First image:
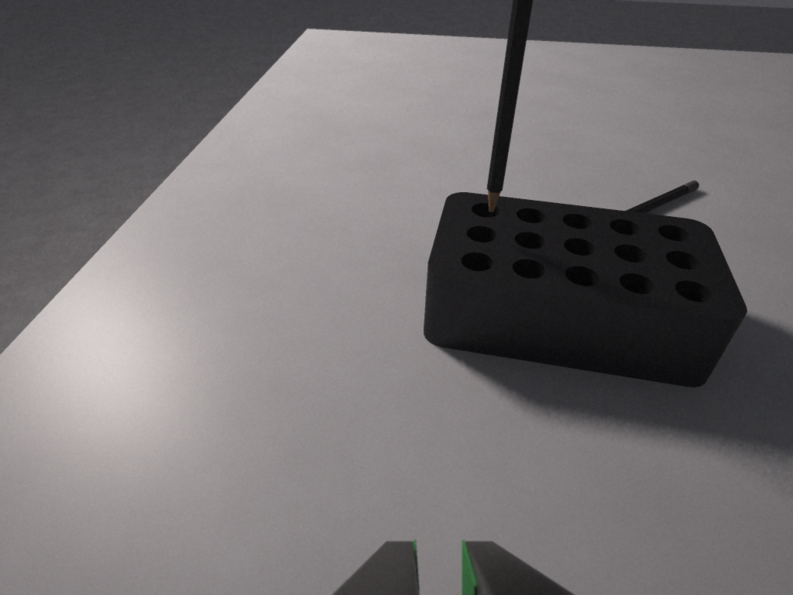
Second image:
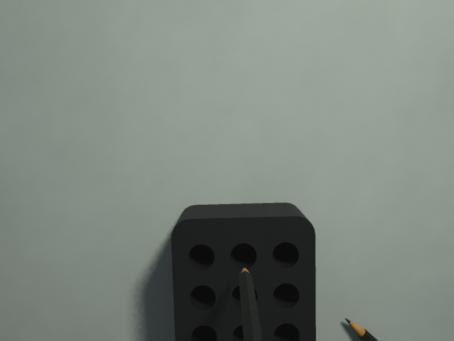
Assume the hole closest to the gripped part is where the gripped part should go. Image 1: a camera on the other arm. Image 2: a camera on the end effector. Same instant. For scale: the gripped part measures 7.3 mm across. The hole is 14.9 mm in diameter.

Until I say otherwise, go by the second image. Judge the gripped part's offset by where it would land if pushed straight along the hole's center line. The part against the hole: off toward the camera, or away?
away
